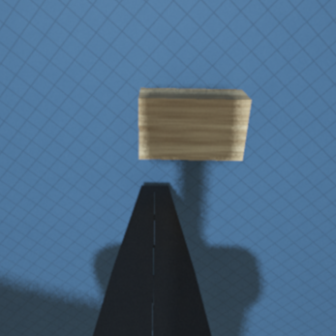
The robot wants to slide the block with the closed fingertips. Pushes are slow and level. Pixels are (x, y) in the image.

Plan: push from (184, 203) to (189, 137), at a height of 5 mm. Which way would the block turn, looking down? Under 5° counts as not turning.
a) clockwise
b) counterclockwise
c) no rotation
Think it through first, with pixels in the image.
In the image, it goes mostly up.
The center of mass is at (190, 123).
The push's line passes through the center of mass.
Pushing up, through the center of mass, slides it with almost no turn.
Answer: c
